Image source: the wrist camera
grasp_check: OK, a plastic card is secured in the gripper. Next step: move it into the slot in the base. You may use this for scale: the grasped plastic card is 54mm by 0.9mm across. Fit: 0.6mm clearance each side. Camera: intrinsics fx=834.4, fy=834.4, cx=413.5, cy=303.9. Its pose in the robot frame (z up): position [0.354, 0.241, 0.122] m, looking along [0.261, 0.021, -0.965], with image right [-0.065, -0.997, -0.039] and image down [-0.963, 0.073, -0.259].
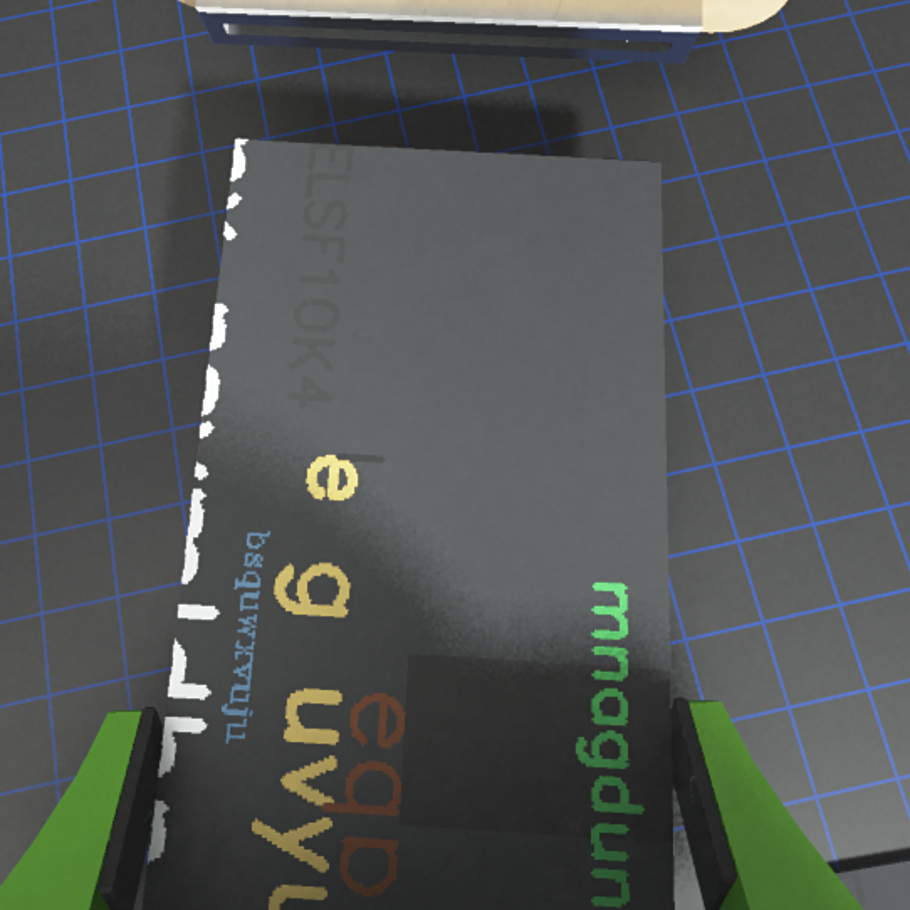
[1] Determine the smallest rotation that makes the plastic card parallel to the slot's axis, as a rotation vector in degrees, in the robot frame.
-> [0, 0, -1]
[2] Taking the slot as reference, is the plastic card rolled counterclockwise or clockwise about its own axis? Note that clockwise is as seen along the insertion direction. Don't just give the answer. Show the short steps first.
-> Across its tip, its midline runs from (247, 140) to (649, 161)
Matched to the slot, that would run from (249, 143) to (651, 158)
So it's rolled about 2° clockwise
Answer: Clockwise
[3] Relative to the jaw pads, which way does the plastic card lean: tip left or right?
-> Right
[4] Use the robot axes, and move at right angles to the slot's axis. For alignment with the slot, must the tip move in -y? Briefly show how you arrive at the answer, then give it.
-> Move right ≈ -1.4 mm, along [-0.14, -0.99, -0.04]
Move away from the camera ≈ -6.3 mm, along [0.01, 0.04, -1.00]
y: -1.4 × -0.99 + -6.3 × 0.04 = 1.1 mm
Answer: No
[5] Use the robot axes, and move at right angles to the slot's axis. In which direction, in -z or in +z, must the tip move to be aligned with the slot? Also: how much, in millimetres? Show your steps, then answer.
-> Move right ≈ -1.4 mm, along [-0.14, -0.99, -0.04]
Move away from the camera ≈ -6.3 mm, along [0.01, 0.04, -1.00]
z: -1.4 × -0.04 + -6.3 × -1.0 = 6.4 mm
Answer: 6.4 mm +z
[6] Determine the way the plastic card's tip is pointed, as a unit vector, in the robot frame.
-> [0.99, -0.12, 0.00]
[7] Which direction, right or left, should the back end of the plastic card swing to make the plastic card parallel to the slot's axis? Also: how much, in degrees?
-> 1° left
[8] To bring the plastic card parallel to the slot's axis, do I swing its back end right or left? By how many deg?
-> 1° left
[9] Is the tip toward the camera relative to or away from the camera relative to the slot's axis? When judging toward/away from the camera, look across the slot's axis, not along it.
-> Away
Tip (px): (447, 150)
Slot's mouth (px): (444, 38)
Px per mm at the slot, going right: 8.1
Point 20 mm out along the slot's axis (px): (433, 187)
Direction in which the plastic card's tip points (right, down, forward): [0.06, -0.97, 0.25]
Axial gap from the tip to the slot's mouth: 12.1 mm
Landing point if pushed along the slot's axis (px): (453, 66)
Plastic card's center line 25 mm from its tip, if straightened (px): (434, 342)
